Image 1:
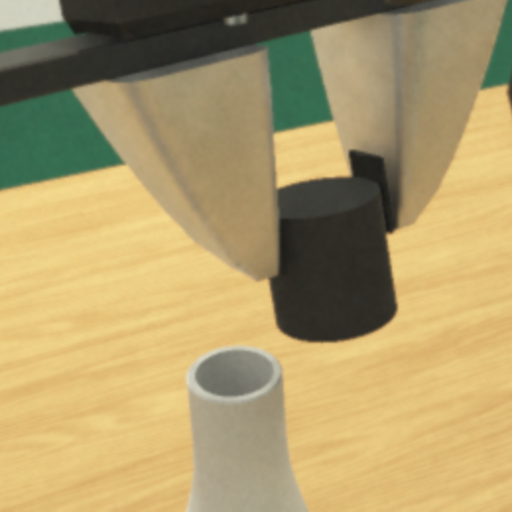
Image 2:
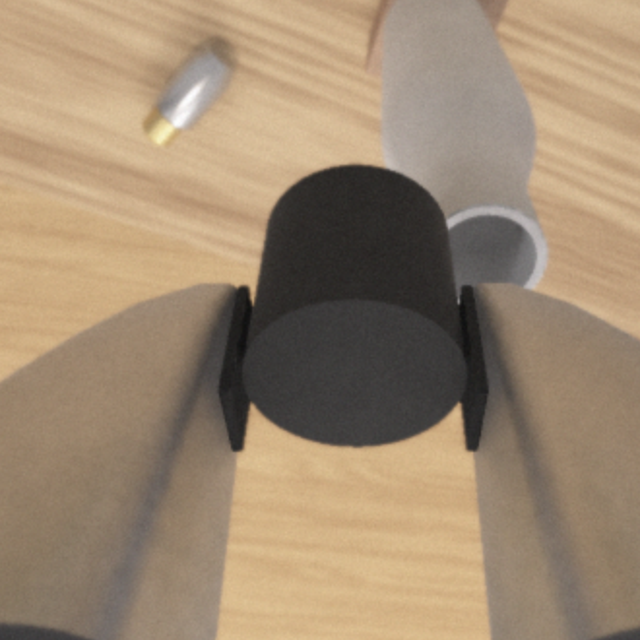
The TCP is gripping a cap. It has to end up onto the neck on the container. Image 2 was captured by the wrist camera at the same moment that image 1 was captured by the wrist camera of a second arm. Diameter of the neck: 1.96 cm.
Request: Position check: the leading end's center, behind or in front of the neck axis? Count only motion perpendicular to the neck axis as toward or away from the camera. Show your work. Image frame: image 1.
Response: Image 1: leading end at x=336, y=314, neck at x=234, y=372
Image 2: leading end at x=357, y=241, neck at x=484, y=261
Let g be the gap along the axis, d the offset away from image 1's camera, and s the offset to the right in image 1
s ≈ 21.4 mm
In image 1 it looks 9.1 mm out along the axis: 0.83 g + 0.56 d - 0.03 s = 9.1
In image 2 it looks -16.0 mm across the axis (right is positive): -0.71 d - 0.7 s = -16.0
Solving: g = 10.8 mm, d = 1.4 mm
Final answer: Behind

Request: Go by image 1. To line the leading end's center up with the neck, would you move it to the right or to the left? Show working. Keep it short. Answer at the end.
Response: Leading end at x=336, y=314, neck at x=234, y=372
Gap along the axis ≈ 10.9 mm
Pushed straight on, it lands at x=338, y=362
Its miss has a component of 105.0 px to the right
Scale that way ≈ 4.92 px/mm
Offset = 105.0 / 4.92 = 21.3 mm
Final answer: Left

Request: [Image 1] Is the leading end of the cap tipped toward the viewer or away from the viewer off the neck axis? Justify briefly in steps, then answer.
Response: If it were straight, the cap would be seen about 59° from end-on
It's seen about 66° from end-on
Its tail end leans 66 - 59 = 7° away from the viewer, so its leading end points toward the viewer
Final answer: Toward

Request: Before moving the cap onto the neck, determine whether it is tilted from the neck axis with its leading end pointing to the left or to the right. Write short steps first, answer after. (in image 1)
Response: Leading end at x=336, y=314
20 mm back along its center line: x=321, y=220
If it were straight, that would be at x=332, y=224
The difference has a component of 9.9 px to the left
At about 5.09 px/mm, that's 9.9 / 5.09 = 1.9 mm
Its tail end leans asin(1.9 / 20) = 5° that way, so its leading end points to the right
Final answer: Right

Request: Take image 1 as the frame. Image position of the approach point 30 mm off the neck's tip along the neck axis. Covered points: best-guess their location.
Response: x=223, y=238

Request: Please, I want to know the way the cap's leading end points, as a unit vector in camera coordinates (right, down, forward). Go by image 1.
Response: [0.17, 0.98, 0.14]

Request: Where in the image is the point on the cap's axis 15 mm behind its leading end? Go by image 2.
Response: x=355, y=318

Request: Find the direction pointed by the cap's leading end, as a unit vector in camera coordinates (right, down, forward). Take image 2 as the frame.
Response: [0.00, -0.69, 0.72]

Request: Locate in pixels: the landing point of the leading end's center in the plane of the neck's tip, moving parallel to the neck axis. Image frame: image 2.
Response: x=359, y=205

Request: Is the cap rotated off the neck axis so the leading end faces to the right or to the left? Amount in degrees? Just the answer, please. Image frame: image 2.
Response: 0°
